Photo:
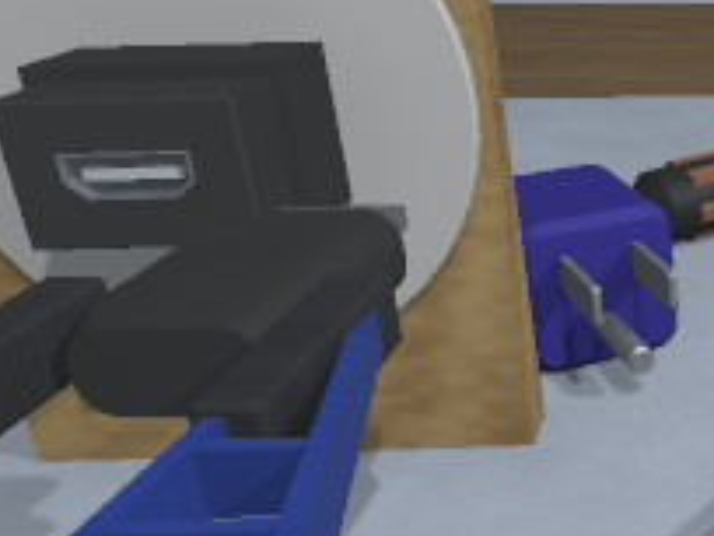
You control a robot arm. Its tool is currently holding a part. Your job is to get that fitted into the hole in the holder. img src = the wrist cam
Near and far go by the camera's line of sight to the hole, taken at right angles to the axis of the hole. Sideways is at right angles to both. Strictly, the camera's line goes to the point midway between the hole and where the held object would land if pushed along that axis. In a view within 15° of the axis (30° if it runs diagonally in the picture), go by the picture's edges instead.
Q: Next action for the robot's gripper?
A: Shift the part 18 mm up in the image and 21 mm farther from the camera. Then push it straight in.
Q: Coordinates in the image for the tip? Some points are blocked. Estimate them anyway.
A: [346, 224]
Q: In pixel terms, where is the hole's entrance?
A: [127, 176]
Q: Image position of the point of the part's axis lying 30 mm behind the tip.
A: [214, 334]
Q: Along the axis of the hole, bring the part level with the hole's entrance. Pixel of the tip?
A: [367, 205]
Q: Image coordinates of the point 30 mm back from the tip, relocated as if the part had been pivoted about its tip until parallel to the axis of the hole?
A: [223, 337]
